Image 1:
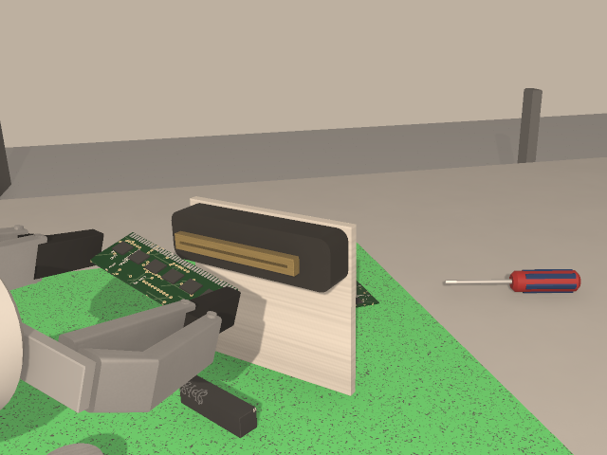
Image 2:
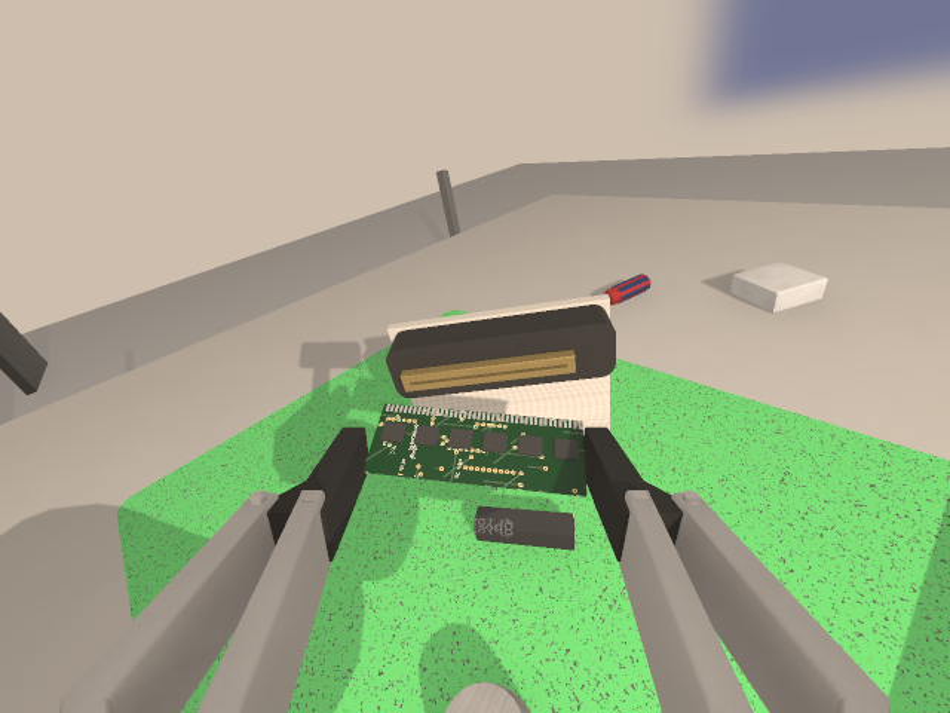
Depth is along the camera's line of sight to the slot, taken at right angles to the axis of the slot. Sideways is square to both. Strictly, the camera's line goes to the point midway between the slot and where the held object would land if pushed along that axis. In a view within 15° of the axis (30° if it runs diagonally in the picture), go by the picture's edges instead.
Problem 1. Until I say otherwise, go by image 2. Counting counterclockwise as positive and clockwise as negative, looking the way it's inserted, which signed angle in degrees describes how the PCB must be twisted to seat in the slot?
10°

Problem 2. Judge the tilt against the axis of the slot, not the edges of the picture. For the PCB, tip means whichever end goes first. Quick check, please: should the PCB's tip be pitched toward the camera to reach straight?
No

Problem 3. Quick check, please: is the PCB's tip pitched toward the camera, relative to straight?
Yes

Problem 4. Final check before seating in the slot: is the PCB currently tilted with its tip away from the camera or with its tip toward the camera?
It is tilted with its tip 15° toward the camera.

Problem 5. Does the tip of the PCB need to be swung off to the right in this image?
No.

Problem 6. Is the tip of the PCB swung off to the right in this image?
Yes.

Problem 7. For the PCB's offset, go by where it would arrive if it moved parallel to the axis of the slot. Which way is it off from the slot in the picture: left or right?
Left

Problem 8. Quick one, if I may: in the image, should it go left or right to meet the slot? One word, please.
right

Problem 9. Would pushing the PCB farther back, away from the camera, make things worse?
No

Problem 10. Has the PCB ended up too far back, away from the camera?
No
